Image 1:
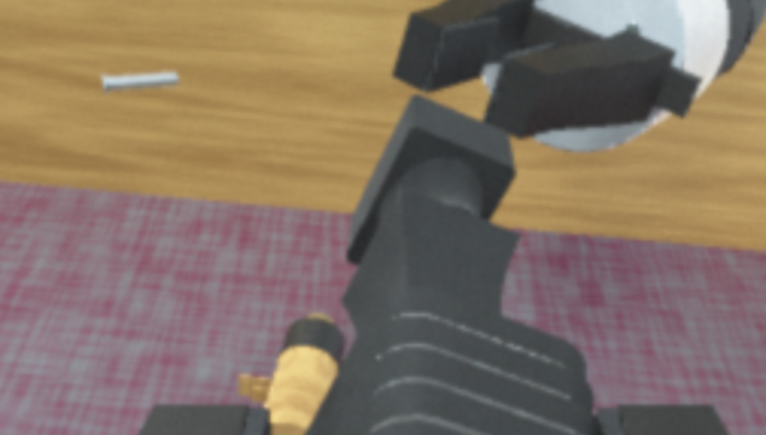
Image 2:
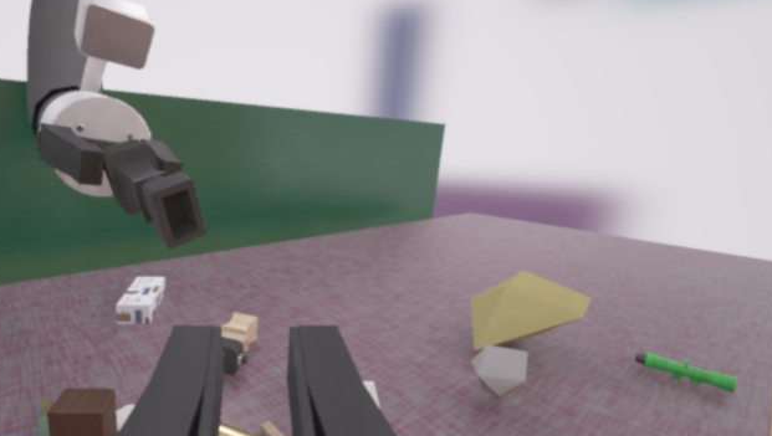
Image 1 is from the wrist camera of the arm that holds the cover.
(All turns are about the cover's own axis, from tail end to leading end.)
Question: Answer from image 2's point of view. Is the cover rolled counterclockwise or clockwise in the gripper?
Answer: counterclockwise
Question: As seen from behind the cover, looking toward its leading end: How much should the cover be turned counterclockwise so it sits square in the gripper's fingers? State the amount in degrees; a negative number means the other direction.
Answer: 25
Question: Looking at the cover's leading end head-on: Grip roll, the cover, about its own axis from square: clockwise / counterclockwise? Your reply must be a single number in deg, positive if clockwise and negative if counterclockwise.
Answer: -25
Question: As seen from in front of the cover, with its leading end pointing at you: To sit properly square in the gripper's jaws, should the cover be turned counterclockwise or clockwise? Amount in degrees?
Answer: 25° clockwise
